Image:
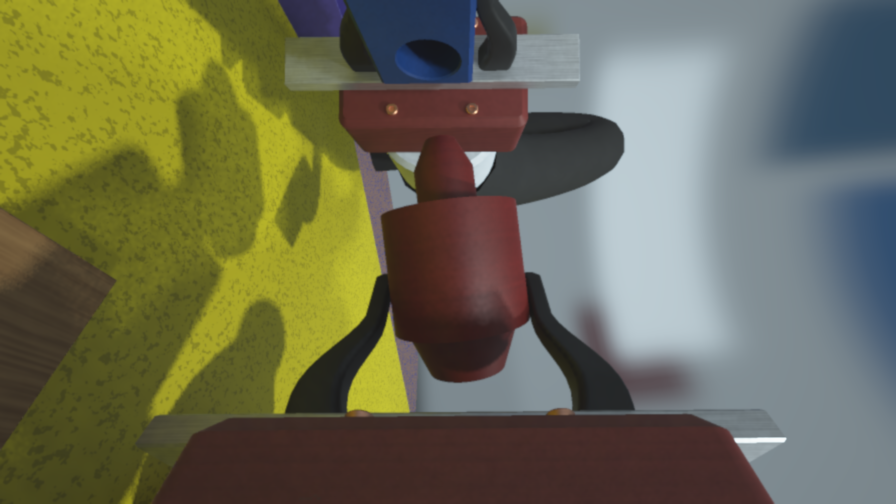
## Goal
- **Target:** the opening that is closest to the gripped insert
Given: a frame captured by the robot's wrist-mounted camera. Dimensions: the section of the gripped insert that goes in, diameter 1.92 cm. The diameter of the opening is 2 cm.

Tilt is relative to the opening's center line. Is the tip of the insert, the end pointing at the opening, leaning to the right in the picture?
No
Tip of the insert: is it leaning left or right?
Left.
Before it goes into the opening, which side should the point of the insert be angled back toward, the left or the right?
It should be angled back toward the right.
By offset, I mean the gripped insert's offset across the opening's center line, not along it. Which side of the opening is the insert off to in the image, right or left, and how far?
Right, 3.6 mm
